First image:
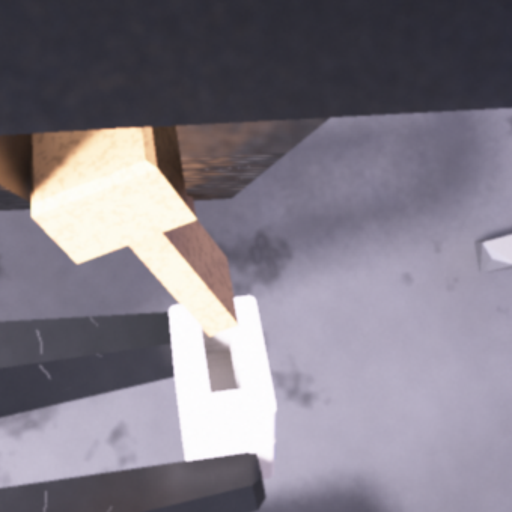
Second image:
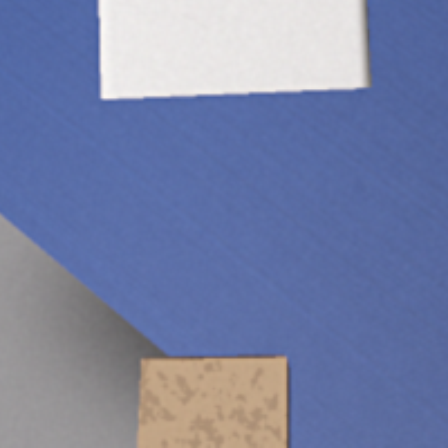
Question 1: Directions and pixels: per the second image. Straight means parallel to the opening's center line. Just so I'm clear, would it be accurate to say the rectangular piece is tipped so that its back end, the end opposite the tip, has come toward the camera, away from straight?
Yes

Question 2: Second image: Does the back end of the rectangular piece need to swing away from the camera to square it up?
Yes

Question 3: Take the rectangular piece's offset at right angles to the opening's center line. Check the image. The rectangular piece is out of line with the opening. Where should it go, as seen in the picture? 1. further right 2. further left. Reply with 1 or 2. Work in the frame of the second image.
1

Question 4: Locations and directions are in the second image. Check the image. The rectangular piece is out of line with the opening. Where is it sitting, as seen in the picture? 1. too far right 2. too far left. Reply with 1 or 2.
2

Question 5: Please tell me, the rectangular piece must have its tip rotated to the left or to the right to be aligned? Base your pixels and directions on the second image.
To the left.

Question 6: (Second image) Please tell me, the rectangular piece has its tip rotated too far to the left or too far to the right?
Too far to the right.

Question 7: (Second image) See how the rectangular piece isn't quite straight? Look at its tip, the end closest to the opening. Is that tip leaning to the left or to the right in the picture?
Right
